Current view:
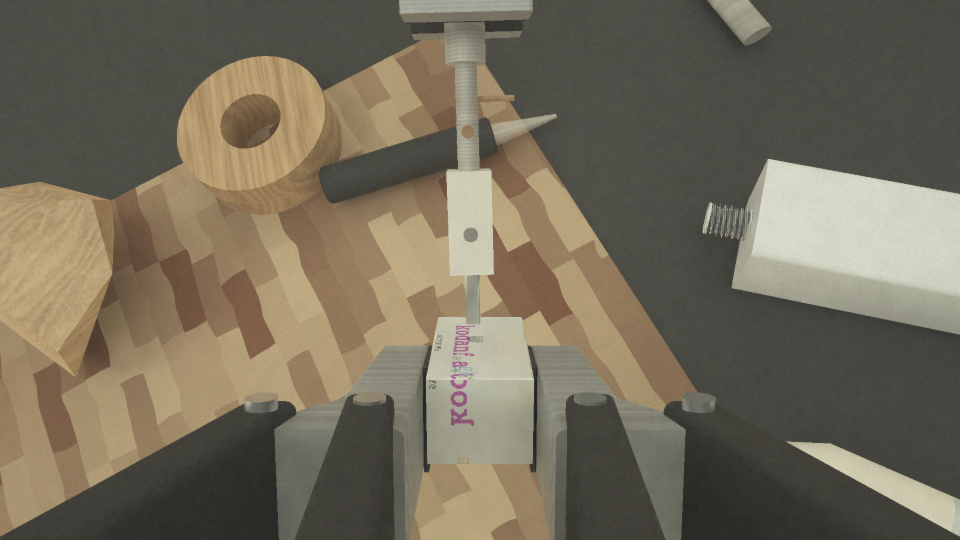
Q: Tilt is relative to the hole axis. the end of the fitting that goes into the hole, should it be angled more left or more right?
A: left
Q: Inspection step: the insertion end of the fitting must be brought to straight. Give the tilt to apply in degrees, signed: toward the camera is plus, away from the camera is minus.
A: -2°
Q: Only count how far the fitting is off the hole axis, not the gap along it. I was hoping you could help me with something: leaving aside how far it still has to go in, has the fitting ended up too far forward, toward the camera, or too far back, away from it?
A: forward
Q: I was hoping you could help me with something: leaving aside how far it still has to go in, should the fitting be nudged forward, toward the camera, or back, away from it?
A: back
